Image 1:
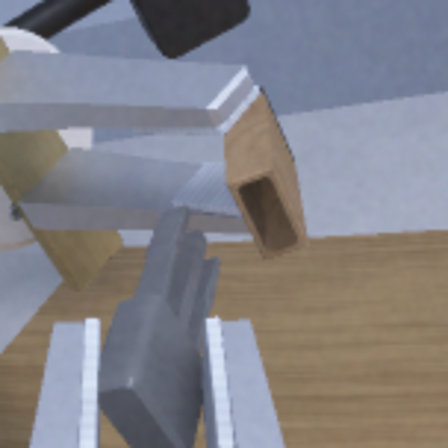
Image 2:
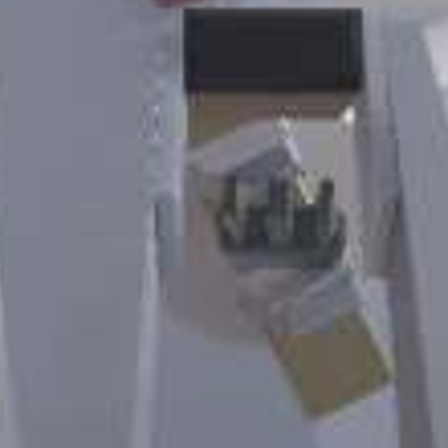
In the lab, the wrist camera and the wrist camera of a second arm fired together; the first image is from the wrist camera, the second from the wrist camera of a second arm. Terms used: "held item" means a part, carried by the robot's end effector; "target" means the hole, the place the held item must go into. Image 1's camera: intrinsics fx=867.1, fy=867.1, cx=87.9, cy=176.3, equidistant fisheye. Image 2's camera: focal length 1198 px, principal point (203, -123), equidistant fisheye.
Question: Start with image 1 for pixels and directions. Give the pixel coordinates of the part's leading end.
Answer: (191, 237)

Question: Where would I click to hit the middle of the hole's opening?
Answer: (268, 216)

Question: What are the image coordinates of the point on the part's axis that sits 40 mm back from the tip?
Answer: (149, 393)

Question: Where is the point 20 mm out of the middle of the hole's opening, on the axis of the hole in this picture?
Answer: (275, 285)

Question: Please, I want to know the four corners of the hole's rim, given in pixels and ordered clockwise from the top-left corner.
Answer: (235, 187), (269, 175), (300, 243), (268, 254)

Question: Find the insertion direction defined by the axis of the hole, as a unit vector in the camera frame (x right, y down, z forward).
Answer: [0.11, -0.55, 0.83]

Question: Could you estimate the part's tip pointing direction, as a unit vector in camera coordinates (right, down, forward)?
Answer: [0.25, -0.55, 0.80]

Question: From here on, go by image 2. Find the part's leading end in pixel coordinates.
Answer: (278, 198)

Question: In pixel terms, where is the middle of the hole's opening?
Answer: (266, 86)

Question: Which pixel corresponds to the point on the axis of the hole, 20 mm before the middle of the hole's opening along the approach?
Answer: (263, 104)

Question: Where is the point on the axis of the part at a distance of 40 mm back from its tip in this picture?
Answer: (283, 239)

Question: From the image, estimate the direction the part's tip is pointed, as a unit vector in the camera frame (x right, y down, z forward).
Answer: [-0.08, -0.43, -0.90]

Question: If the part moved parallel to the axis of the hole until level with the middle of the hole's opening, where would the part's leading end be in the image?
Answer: (278, 197)

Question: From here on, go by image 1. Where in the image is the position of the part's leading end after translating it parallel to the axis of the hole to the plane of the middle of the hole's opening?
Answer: (191, 234)

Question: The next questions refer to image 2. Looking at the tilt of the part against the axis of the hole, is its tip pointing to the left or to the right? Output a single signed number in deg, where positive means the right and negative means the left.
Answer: -3

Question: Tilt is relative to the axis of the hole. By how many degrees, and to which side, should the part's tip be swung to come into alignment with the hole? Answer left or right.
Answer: 3 degrees, right

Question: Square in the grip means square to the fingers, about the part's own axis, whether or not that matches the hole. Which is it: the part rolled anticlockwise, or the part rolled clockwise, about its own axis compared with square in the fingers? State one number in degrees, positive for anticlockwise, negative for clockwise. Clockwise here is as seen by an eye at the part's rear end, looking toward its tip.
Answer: 29

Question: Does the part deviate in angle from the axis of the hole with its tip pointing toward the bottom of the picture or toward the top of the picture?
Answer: Up

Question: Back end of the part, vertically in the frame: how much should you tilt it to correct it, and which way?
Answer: 8°, up

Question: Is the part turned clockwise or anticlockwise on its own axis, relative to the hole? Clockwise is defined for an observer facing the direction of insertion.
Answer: Anticlockwise

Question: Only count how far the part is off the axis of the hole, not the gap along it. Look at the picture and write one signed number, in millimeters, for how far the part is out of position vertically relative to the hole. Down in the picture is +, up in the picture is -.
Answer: +15.1 mm

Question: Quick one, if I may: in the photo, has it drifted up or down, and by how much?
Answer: Down, 15.1 mm

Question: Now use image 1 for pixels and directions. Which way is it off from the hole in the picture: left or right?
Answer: Left

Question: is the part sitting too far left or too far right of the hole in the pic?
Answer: too far left
